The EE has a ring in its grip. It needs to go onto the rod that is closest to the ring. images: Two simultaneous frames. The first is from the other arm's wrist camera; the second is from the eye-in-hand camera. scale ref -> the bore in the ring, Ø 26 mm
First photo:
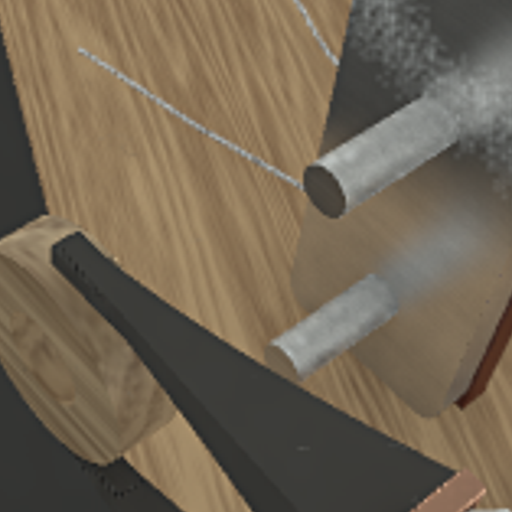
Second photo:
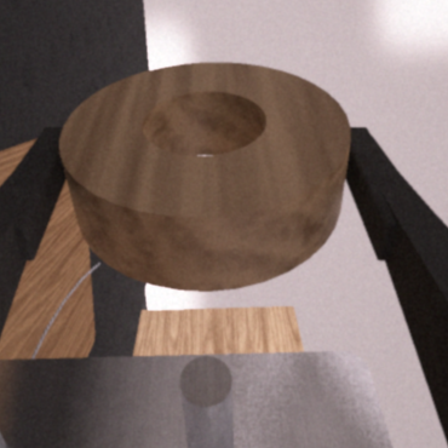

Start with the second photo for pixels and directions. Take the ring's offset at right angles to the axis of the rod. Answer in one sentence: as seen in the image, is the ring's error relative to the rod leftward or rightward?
Its error is rightward.
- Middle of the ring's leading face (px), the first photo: (100, 322)
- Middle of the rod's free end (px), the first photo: (324, 191)
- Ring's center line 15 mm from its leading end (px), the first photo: (51, 353)
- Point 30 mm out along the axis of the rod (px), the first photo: (243, 241)
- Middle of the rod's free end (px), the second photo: (205, 380)
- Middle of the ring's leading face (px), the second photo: (207, 187)
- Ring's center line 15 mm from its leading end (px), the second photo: (204, 132)
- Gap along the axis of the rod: 78 mm
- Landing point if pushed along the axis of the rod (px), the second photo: (217, 379)
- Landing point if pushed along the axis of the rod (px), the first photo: (325, 181)

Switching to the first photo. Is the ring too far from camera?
No
